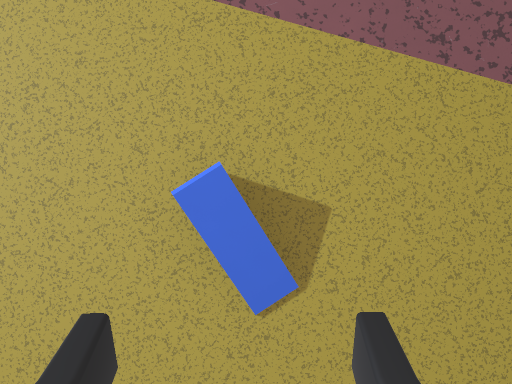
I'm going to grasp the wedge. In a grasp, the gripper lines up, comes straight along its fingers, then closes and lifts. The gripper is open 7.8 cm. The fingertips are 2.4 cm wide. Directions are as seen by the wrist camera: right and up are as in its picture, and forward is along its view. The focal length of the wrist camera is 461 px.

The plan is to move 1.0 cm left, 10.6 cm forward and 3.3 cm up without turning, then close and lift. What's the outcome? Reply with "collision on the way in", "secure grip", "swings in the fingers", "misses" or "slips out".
secure grip

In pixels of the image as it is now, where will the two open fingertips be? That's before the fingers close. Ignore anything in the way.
(154, 221) and (294, 220)

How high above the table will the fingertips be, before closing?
1.8 cm

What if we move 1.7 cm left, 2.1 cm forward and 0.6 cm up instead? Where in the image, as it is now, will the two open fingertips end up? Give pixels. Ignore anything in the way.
(85, 309) and (296, 308)

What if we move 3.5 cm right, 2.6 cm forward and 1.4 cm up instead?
(226, 283) and (431, 282)

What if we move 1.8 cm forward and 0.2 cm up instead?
(128, 321) and (343, 320)
